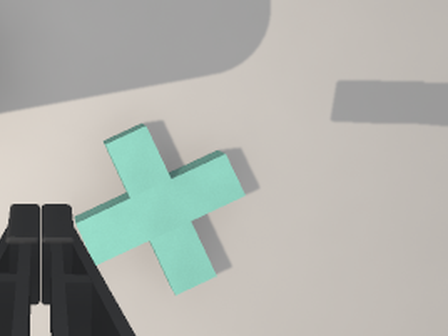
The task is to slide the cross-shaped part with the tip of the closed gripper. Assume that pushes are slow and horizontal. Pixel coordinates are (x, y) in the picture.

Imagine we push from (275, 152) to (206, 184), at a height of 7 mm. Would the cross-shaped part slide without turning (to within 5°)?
Yes.
